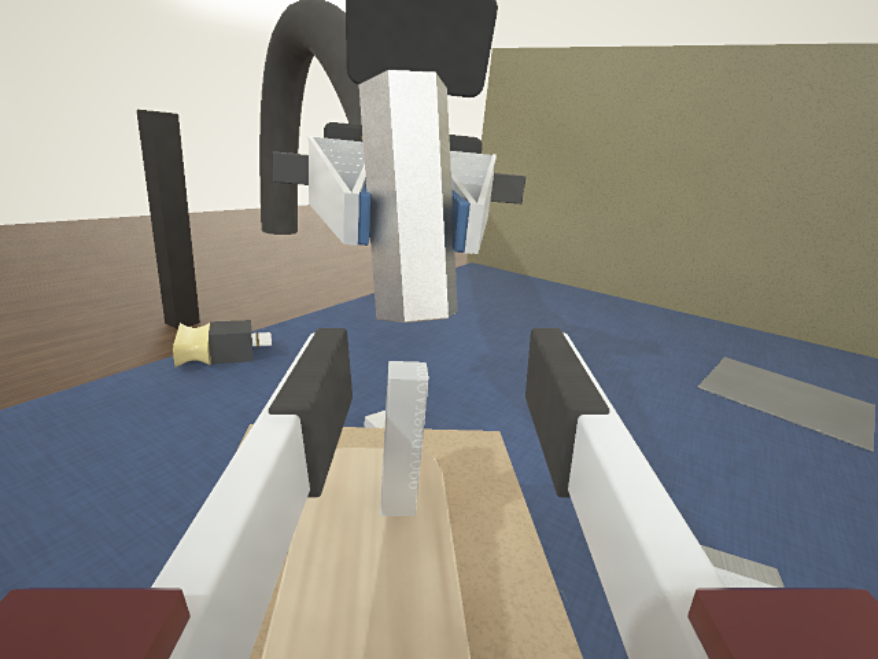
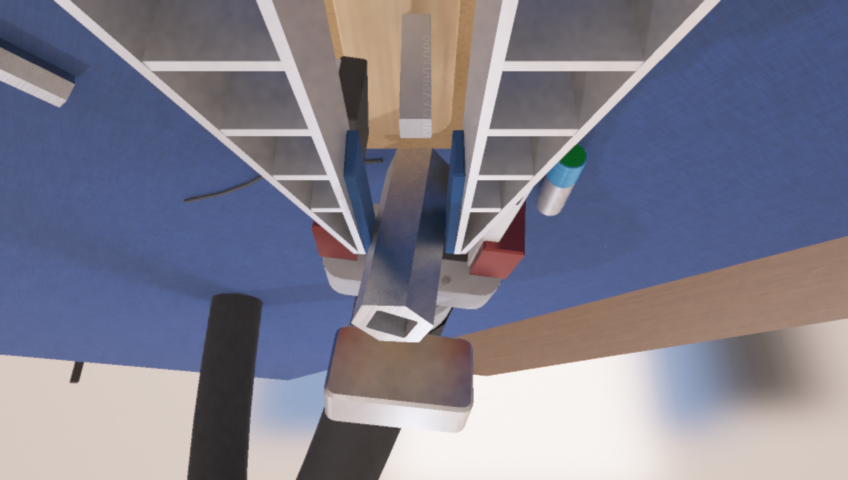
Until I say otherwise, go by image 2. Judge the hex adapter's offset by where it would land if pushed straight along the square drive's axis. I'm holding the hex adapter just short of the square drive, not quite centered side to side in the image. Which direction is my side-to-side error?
Rightward.
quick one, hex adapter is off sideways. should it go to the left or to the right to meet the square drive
to the left
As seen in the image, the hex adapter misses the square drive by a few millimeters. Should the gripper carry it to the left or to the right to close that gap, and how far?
To the left, 1.3 mm
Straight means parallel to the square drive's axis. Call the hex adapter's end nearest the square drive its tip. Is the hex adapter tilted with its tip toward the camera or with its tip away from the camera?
It's tilted 14° with its tip away from the camera.
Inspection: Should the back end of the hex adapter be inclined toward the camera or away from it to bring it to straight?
The back end should be inclined 14° away from the camera.
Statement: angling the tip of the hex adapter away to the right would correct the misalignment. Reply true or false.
false
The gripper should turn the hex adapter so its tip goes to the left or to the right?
So the tip goes to the left.
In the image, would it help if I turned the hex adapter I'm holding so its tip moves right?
No
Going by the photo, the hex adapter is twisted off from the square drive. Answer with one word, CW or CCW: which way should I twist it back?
CCW
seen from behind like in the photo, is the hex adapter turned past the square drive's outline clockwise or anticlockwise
clockwise
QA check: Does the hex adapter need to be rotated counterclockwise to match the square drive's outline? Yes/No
Yes
